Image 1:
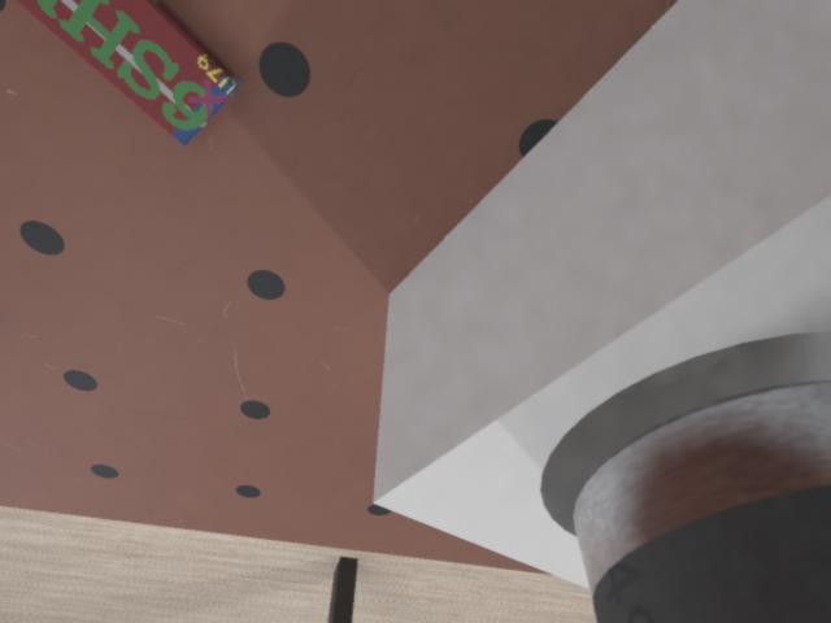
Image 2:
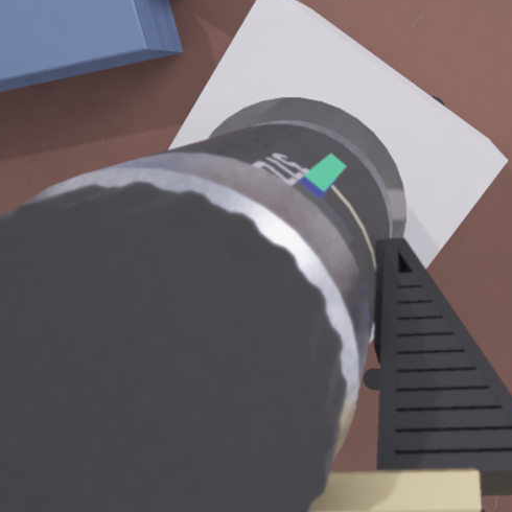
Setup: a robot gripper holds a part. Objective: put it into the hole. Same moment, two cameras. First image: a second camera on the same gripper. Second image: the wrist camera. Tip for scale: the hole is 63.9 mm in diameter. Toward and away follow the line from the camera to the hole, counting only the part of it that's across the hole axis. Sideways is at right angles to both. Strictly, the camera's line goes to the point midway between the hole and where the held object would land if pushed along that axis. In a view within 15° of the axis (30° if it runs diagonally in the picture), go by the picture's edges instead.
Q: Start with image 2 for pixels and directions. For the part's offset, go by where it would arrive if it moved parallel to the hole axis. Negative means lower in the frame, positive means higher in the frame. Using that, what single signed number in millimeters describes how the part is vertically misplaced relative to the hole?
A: -1.8 mm
